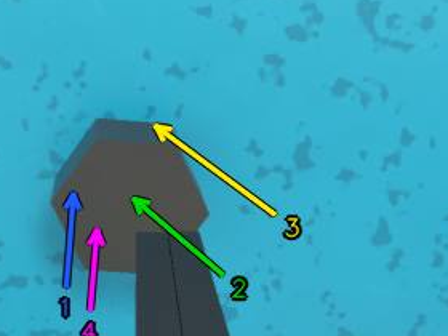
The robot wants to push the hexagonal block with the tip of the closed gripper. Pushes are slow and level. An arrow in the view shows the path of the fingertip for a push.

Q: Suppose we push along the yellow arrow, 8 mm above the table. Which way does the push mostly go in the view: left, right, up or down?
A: left

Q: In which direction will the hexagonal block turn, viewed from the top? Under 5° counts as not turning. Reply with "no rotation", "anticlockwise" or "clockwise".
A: anticlockwise
